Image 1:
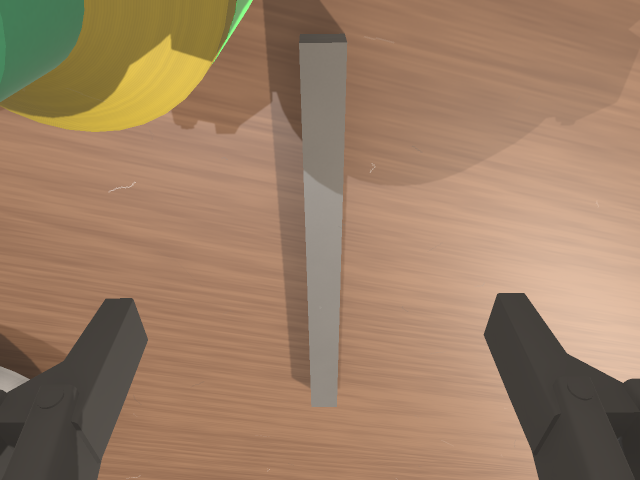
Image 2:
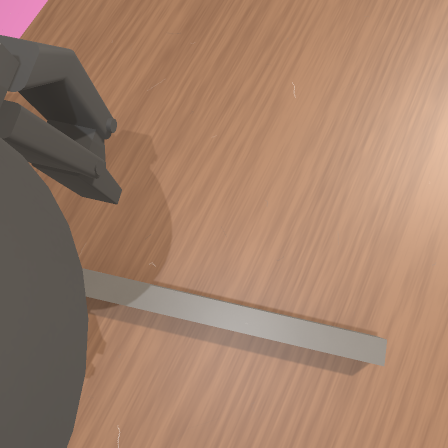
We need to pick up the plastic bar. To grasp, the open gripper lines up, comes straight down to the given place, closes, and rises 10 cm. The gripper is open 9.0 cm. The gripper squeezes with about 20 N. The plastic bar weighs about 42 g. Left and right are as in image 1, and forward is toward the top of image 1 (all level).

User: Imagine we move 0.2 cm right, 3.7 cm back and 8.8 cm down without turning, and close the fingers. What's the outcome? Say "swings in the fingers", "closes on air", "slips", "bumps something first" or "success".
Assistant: success

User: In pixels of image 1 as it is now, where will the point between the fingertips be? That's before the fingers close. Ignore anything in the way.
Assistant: [319, 231]

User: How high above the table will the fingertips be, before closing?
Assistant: 0.5 cm

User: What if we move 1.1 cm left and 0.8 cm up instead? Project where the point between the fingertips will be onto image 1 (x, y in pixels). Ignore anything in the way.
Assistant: [270, 340]

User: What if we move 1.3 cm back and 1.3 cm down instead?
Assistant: [316, 314]
